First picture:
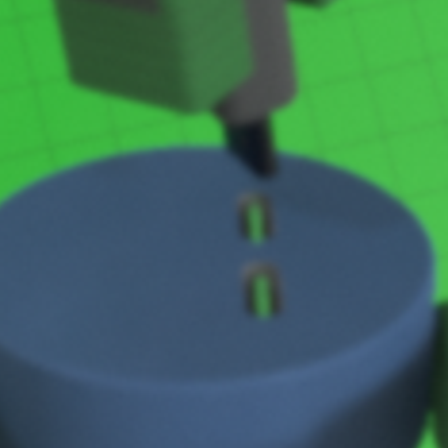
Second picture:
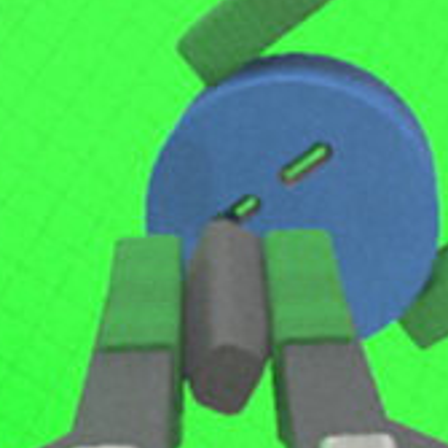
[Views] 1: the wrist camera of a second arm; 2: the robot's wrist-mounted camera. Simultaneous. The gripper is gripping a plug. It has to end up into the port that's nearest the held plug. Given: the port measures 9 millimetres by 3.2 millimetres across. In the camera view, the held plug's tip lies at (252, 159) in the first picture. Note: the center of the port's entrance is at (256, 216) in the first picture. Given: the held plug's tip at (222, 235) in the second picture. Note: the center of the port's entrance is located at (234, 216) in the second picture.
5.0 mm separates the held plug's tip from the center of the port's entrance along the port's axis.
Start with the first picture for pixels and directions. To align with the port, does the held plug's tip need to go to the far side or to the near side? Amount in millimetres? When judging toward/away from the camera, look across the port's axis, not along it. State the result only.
Near side, 1.6 mm
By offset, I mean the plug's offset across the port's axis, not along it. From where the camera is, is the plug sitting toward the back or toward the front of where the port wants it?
back
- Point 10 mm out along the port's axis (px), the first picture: (254, 117)
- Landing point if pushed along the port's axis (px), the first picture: (252, 208)
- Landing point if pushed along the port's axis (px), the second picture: (227, 223)
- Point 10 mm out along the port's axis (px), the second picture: (225, 241)
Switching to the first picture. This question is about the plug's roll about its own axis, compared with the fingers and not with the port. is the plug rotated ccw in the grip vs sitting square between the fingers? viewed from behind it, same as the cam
no
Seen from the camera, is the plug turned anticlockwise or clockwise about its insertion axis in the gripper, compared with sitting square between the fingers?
Clockwise
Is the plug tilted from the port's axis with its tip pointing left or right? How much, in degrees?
Right, 7°
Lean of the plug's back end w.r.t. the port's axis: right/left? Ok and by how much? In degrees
Left, 7°
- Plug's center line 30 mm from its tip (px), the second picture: (226, 338)
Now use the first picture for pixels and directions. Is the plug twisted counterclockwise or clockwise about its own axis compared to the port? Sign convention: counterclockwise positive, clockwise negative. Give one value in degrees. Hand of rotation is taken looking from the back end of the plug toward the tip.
24
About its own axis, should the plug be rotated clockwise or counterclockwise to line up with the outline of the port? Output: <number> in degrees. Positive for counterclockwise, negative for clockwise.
-24
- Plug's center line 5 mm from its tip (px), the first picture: (244, 112)
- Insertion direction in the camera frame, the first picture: [0.01, 0.87, 0.48]
